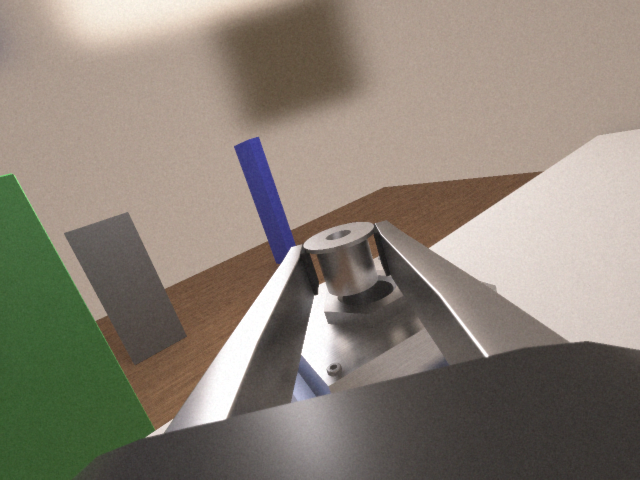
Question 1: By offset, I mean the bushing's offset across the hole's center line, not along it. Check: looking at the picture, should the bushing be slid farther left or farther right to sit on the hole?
Farther right
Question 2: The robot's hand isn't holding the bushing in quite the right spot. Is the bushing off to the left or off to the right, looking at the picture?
It's off to the left.
